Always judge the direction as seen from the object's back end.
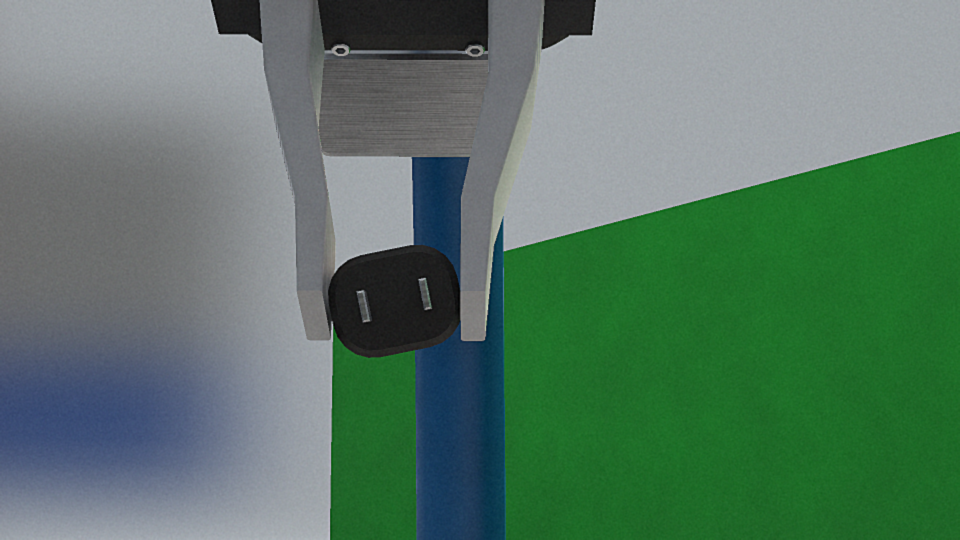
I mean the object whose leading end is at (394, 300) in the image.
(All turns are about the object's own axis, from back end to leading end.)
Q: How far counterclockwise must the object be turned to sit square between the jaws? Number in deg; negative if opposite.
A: +12
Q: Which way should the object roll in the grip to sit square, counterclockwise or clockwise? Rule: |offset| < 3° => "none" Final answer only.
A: Counterclockwise
